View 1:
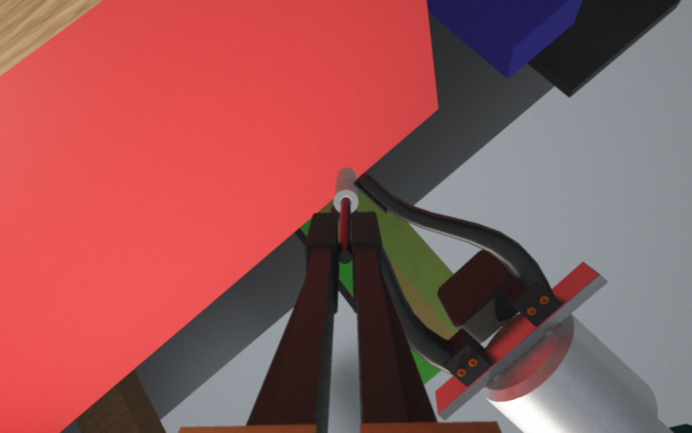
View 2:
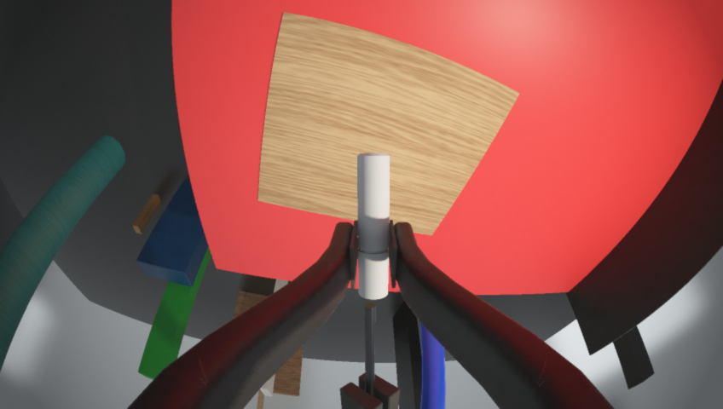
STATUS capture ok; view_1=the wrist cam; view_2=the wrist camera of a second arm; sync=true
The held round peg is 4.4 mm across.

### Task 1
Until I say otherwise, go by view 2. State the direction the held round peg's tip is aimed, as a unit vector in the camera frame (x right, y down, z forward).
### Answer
[-0.01, -0.99, -0.17]
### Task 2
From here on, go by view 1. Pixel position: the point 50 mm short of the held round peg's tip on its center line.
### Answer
(345, 243)
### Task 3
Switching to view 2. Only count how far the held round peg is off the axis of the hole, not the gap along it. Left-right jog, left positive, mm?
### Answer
-1.3 mm
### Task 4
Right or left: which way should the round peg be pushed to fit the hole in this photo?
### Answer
It should be pushed to the right.
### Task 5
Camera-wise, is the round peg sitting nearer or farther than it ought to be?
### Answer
farther
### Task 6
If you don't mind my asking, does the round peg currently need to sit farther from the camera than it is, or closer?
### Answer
closer
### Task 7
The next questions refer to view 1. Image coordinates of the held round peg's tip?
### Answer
(345, 202)
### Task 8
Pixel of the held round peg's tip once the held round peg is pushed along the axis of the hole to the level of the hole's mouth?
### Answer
(345, 198)
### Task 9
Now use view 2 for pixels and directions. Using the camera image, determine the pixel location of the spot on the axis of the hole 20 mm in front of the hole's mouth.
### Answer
(373, 333)
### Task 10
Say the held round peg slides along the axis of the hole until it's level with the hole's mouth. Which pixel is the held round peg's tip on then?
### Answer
(370, 291)
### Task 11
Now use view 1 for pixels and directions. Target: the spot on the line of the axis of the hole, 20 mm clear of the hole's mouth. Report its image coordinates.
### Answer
(345, 215)
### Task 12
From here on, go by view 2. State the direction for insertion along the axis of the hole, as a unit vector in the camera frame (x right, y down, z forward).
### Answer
[-0.01, -0.99, -0.17]
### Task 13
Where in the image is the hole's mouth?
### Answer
(373, 292)
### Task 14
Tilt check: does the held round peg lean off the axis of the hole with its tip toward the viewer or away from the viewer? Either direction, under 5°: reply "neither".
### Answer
neither
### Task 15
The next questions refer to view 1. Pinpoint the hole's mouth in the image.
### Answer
(345, 202)
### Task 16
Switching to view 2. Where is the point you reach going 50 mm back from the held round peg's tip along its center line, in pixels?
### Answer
(369, 389)
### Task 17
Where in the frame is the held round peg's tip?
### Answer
(370, 305)
